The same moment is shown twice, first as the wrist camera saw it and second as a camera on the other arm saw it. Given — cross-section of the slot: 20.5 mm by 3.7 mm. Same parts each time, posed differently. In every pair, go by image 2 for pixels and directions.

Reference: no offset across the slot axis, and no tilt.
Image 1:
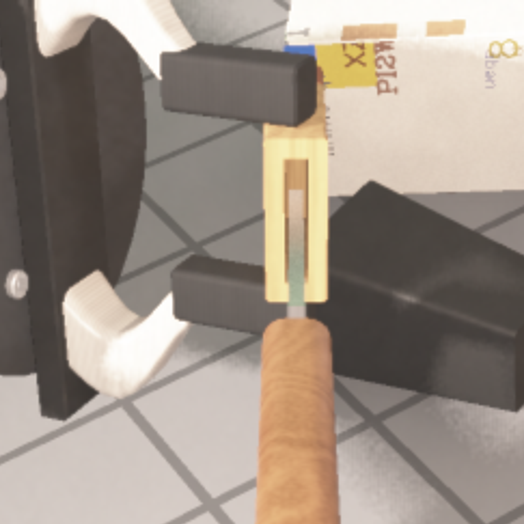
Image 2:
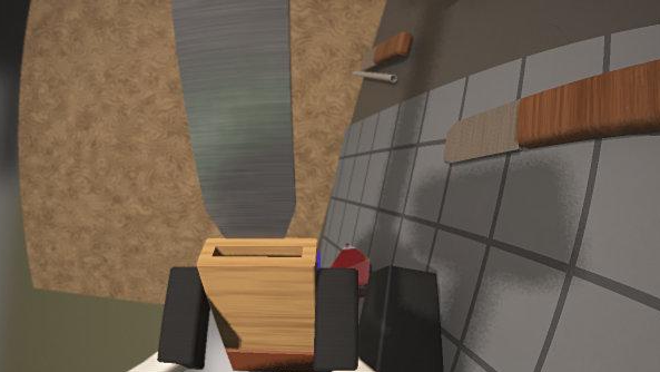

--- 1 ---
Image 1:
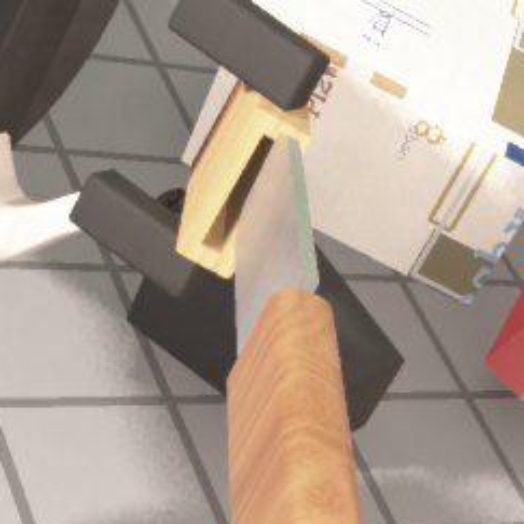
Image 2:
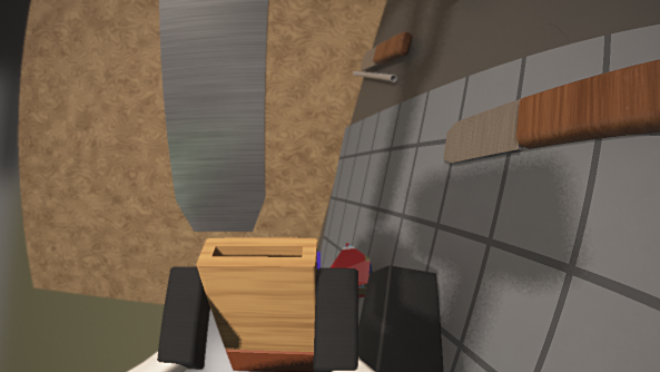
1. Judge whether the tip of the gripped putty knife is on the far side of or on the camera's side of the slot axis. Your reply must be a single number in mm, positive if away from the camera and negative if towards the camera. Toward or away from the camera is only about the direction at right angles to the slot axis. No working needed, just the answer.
2
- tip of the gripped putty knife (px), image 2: (223, 230)
